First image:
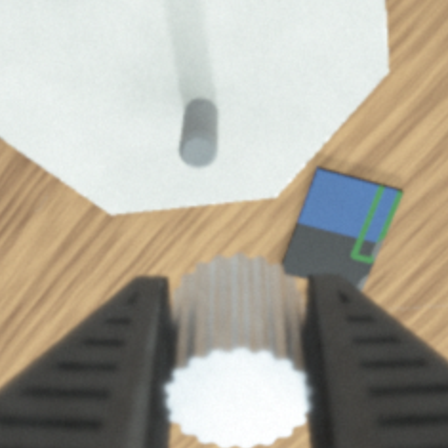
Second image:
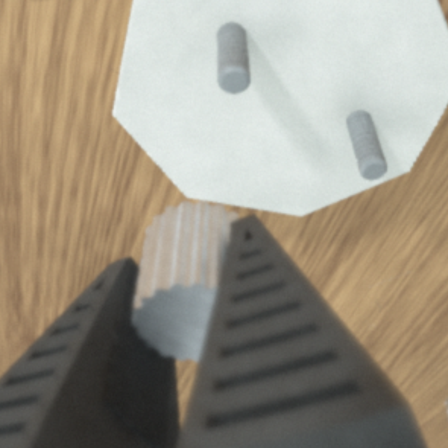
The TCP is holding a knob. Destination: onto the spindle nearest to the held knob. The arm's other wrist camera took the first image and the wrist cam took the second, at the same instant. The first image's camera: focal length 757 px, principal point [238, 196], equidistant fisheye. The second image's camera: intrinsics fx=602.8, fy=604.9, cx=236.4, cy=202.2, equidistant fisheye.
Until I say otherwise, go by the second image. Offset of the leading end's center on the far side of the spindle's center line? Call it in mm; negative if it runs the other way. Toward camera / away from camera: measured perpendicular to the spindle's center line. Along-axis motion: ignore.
-0.3

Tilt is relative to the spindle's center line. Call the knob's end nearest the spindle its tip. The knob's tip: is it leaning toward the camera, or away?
away

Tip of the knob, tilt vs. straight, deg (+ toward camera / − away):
-6.7°

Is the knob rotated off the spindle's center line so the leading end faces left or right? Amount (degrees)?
right, 2.1 deg
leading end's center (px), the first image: [237, 304]
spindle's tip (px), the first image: [198, 152]
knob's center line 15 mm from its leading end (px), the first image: [238, 384]
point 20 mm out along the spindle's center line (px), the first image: [194, 197]
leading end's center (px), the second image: [198, 242]
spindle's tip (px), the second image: [234, 82]
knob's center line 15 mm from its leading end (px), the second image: [194, 311]
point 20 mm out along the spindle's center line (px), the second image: [237, 138]
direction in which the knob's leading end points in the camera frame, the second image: [0.00, -0.62, 0.78]
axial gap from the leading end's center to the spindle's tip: 47.0 mm
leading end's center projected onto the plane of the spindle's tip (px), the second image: [201, 82]
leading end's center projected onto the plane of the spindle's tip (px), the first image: [233, 167]
